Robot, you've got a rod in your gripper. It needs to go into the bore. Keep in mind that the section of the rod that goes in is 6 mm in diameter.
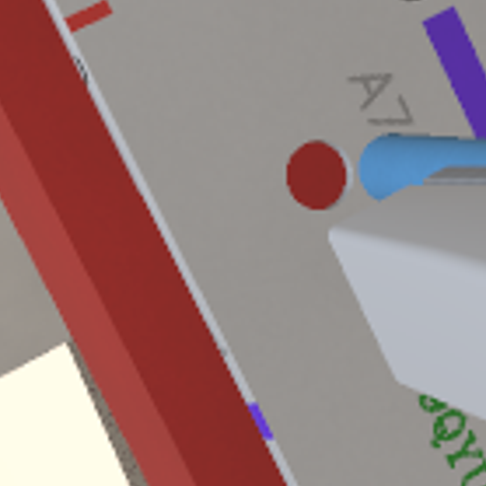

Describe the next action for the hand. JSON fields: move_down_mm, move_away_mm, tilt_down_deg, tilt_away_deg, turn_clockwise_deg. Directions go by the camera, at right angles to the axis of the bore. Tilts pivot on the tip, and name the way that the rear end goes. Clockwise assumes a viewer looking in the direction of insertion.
{"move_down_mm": 0.1, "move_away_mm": -2.5, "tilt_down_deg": -4, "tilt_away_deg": 2, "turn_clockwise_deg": 0}
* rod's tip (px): (392, 168)
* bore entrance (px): (319, 175)
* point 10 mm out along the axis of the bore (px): (358, 172)
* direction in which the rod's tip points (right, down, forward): [-0.43, -0.04, 0.90]
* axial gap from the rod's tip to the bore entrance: 11 mm
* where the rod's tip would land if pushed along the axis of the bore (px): (346, 172)
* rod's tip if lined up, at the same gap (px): (364, 171)
